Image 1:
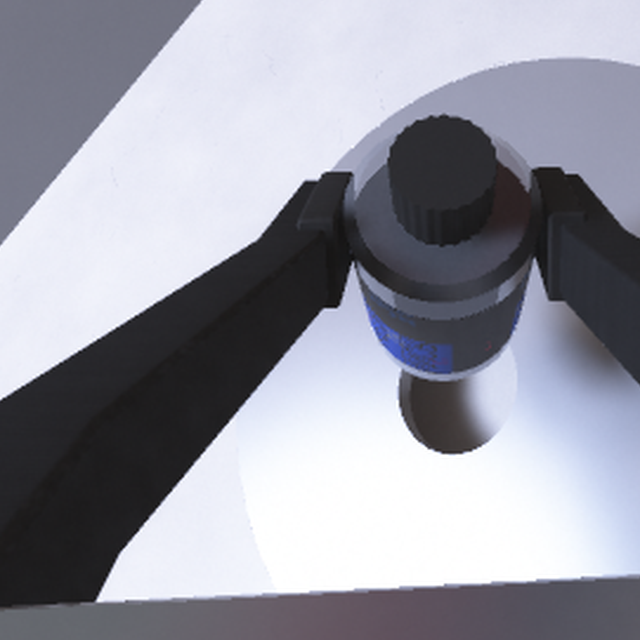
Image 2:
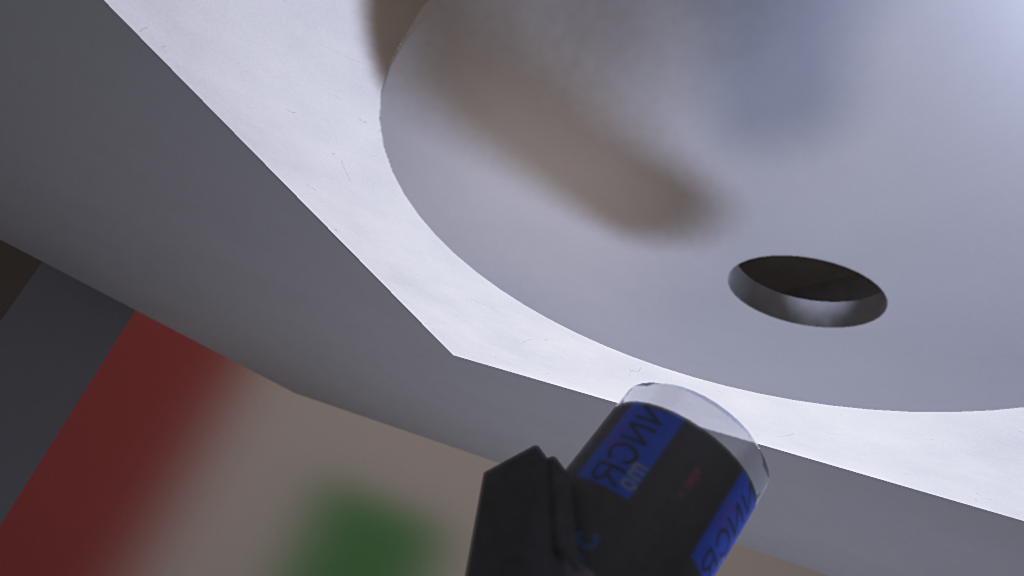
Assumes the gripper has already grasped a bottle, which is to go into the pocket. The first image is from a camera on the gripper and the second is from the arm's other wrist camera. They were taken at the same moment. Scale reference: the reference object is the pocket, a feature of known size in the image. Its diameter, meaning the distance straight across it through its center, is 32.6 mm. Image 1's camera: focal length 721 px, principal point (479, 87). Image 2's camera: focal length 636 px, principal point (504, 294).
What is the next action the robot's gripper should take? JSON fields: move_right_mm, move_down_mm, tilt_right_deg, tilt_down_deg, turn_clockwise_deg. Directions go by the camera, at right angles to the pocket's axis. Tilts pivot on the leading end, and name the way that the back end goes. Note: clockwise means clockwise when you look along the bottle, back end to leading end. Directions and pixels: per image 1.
{"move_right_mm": -13.7, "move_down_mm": 6.8, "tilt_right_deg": -23, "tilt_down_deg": 2, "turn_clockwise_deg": 0}
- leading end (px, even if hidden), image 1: (444, 305)
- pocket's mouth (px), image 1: (456, 383)
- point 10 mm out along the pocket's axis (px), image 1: (440, 374)
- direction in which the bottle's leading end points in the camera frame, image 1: [-0.03, 0.58, 0.81]
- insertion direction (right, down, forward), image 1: [0.36, 0.52, 0.77]
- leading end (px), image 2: (696, 433)
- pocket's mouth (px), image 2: (803, 293)
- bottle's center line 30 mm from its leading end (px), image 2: (613, 554)
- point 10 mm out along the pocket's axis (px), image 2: (793, 334)
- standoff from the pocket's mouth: 39 mm
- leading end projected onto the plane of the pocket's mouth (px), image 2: (742, 265)
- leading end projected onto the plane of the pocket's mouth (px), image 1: (507, 350)
